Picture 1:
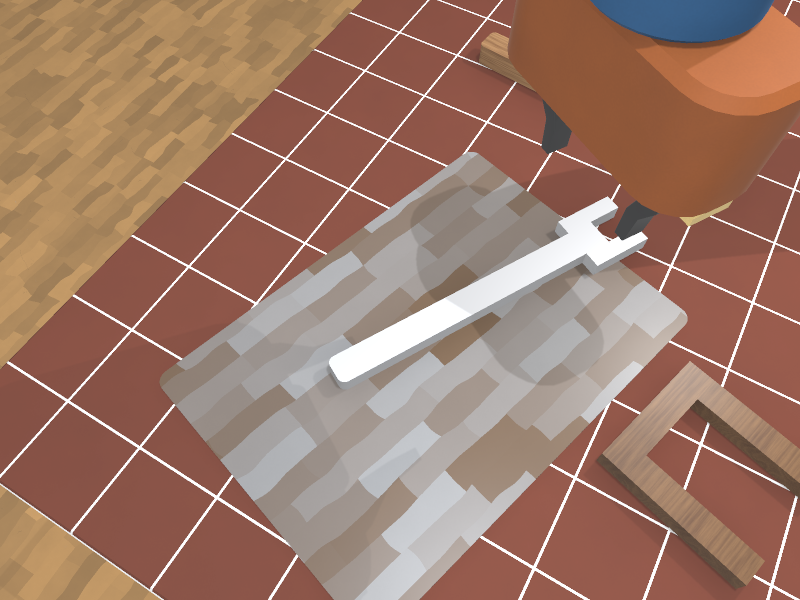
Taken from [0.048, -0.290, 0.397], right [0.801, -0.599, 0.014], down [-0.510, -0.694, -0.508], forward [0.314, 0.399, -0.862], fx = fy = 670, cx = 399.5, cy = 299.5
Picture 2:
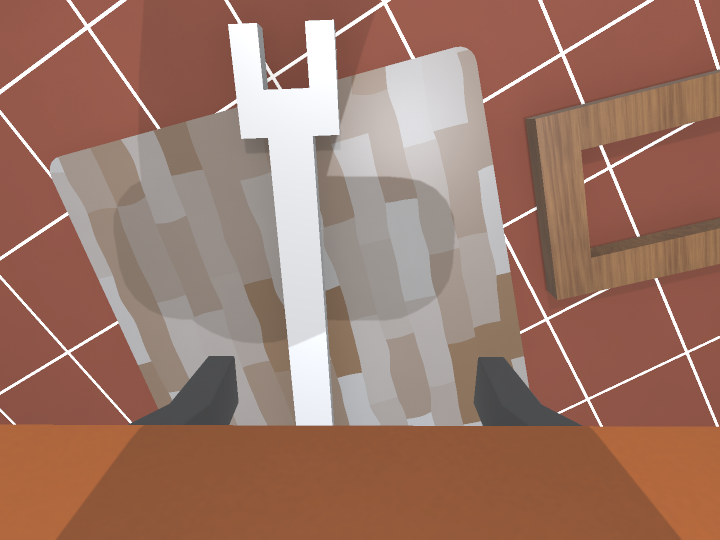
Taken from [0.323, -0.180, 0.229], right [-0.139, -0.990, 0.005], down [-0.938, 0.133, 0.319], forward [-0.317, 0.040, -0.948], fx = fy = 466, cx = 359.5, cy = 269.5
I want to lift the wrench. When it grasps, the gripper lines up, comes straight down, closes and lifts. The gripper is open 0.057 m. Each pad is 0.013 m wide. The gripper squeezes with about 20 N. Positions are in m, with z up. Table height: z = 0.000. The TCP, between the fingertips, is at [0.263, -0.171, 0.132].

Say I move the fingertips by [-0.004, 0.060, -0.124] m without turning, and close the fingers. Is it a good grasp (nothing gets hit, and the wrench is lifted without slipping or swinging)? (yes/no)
no

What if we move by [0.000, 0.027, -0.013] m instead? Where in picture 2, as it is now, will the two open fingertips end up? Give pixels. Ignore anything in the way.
[148, 367] and [362, 368]

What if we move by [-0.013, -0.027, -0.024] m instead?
[356, 361] and [549, 362]

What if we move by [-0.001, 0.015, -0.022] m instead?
[205, 348] and [404, 349]

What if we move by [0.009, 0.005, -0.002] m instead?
[208, 345] and [449, 346]
